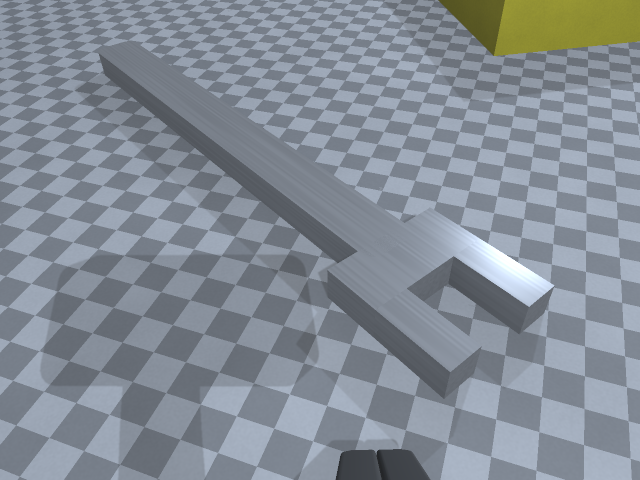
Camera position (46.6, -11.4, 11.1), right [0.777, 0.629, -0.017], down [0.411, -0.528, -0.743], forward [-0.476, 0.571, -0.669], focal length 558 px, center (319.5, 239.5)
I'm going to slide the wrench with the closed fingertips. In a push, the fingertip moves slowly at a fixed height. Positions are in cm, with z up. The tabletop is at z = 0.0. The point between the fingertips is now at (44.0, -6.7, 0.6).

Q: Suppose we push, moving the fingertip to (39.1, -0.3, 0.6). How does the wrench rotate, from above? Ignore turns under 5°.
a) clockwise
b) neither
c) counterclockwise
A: c

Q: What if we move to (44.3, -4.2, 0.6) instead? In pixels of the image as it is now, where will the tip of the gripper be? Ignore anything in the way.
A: (453, 381)

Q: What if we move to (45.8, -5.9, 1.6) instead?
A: (488, 456)
